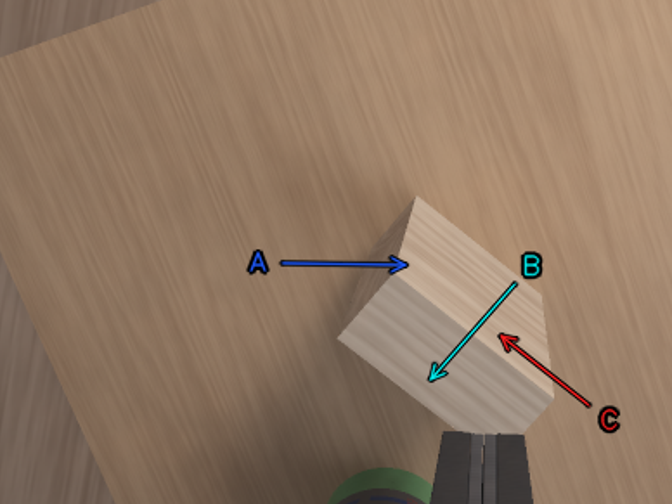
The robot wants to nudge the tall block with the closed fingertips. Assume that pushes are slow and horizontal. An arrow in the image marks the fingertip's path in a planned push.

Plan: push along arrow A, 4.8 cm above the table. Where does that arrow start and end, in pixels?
From (282, 263) to (405, 265)

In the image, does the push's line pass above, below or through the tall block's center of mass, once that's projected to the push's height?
Above it

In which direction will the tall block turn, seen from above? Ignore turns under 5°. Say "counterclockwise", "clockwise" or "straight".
clockwise
